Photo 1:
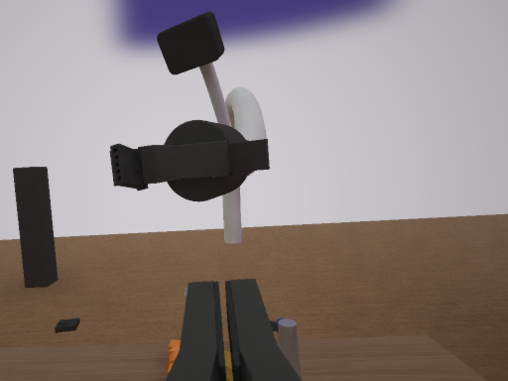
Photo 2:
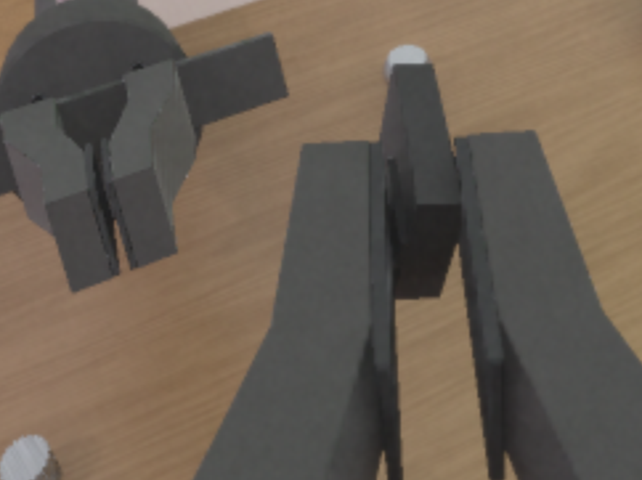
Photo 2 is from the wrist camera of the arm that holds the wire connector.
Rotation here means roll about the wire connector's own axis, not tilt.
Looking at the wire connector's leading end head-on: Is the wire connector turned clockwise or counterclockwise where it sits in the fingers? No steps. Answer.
Counterclockwise
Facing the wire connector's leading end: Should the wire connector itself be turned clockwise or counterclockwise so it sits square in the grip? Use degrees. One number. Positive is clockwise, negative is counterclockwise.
10
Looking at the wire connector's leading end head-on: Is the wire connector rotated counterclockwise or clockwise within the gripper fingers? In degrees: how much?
Counterclockwise, 10 degrees
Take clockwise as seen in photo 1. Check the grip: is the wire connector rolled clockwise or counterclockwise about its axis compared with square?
Counterclockwise
